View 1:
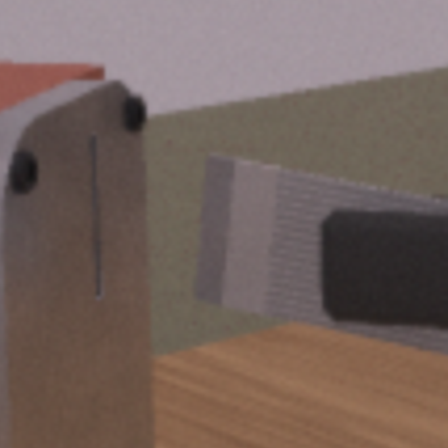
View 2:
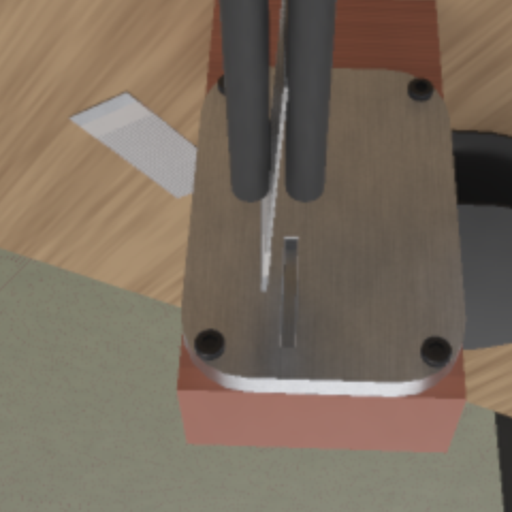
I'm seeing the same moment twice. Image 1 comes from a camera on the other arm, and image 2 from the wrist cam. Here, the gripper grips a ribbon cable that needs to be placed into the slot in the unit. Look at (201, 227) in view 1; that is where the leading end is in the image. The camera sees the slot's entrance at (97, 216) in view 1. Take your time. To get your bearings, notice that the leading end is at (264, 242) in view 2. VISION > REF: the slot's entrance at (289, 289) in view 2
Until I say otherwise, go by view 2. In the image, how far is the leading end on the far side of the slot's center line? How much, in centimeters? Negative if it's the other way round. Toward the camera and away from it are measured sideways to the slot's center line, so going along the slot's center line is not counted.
0.2
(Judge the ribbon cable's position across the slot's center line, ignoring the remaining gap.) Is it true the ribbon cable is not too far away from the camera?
No
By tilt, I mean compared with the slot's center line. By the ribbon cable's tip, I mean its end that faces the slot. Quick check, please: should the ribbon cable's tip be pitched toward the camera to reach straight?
No
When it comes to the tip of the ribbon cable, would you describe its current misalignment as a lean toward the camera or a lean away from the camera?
Toward
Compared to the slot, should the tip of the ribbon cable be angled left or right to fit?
Right.
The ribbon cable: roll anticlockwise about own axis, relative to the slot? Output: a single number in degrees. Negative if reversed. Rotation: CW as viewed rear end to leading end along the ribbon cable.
2
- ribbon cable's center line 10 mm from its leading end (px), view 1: (272, 242)
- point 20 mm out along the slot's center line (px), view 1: (244, 223)
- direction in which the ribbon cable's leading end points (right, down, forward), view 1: [-0.93, -0.17, 0.31]
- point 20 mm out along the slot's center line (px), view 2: (290, 229)
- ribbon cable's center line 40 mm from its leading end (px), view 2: (282, 61)
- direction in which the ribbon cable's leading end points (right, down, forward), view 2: [-0.07, 0.69, 0.72]
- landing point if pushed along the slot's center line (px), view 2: (264, 279)
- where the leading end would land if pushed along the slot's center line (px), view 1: (110, 222)
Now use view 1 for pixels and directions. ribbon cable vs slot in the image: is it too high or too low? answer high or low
low
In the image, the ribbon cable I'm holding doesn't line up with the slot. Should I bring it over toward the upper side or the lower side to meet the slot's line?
upper
